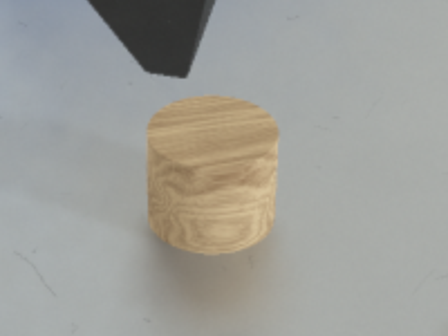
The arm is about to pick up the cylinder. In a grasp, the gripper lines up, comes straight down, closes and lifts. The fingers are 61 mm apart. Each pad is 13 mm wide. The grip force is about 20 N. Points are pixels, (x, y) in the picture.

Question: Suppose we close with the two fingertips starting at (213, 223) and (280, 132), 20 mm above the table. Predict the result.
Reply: It's held firmly, and lifts cleanly.
